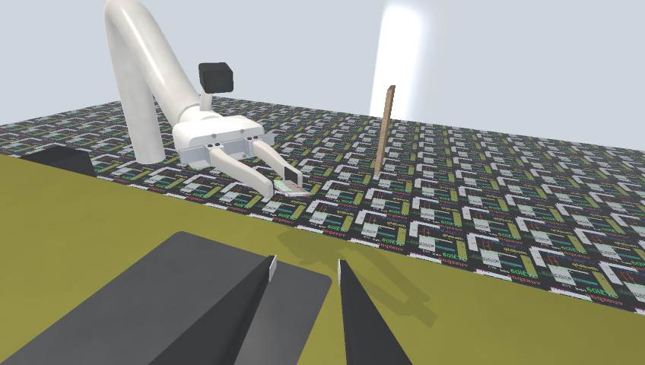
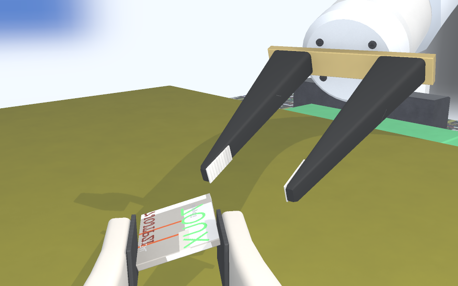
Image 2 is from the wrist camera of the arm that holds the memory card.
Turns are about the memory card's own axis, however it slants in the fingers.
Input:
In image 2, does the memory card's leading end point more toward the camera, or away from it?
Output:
Away

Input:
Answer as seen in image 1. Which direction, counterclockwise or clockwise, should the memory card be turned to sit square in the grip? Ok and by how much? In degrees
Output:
Counterclockwise, 15.8°

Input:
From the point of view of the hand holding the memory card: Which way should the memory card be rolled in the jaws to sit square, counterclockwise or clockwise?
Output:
Clockwise
